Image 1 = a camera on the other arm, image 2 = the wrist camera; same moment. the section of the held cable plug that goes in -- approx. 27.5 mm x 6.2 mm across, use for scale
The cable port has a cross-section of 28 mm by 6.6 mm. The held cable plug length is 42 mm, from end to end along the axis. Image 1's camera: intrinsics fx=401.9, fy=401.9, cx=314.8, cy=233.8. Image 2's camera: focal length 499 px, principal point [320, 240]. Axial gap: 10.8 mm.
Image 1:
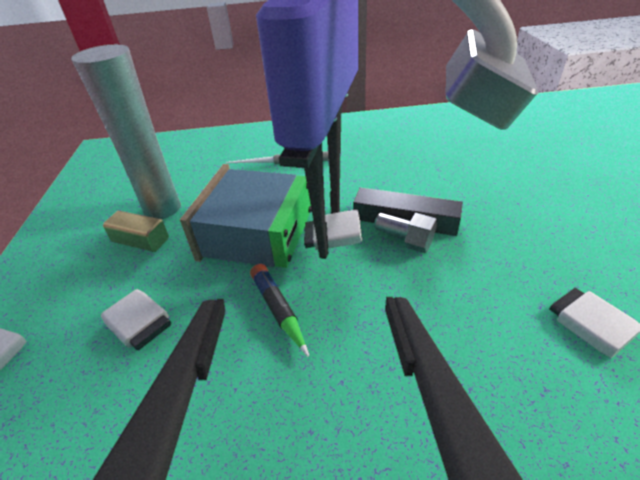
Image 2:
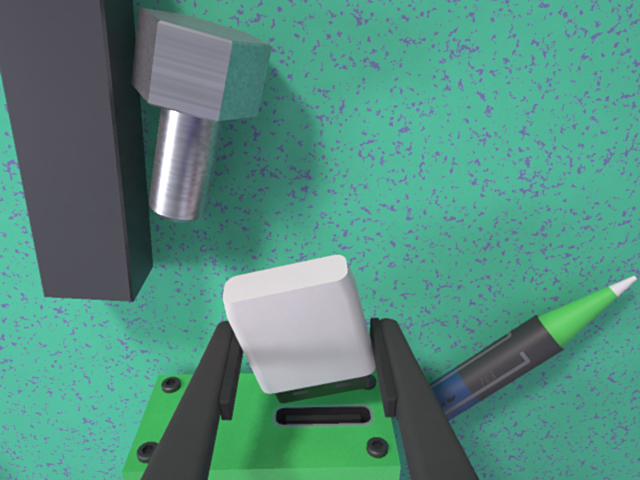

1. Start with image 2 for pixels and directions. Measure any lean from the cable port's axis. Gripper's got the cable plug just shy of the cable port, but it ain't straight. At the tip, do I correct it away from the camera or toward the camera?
Toward

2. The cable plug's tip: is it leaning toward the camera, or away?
away
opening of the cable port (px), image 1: [292, 233]
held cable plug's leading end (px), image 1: [305, 235]
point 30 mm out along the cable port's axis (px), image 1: [329, 237]
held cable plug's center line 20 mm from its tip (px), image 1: [330, 230]
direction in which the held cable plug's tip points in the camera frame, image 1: [-0.97, 0.16, 0.16]
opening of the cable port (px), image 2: [323, 415]
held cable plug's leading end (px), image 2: [324, 387]
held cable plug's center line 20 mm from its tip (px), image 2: [307, 340]
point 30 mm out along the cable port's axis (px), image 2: [323, 332]
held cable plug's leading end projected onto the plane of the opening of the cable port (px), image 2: [323, 415]
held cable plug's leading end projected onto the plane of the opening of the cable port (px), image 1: [291, 233]

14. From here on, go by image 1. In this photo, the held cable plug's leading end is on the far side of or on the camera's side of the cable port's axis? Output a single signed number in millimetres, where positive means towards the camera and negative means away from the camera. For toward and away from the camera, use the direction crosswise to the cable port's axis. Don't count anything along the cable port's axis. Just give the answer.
0.2

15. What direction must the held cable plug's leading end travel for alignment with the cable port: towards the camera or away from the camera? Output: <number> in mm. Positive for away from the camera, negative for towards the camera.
0.2
